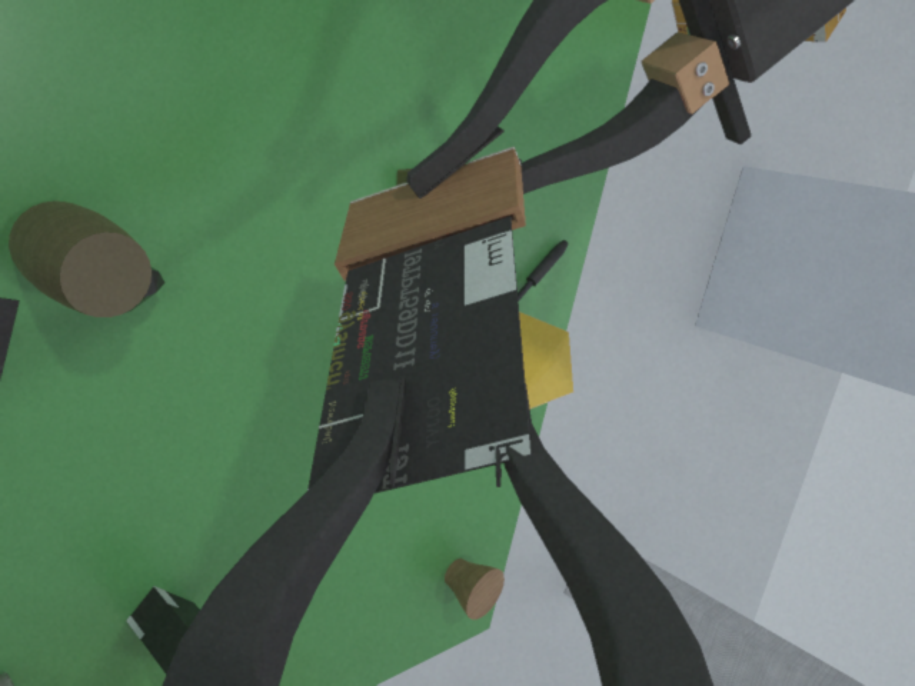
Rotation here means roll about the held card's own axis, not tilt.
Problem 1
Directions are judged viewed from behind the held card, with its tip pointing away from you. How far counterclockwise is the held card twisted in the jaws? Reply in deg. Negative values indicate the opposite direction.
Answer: 22
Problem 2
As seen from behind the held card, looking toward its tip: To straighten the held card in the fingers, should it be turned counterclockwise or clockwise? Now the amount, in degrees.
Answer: 22 degrees clockwise
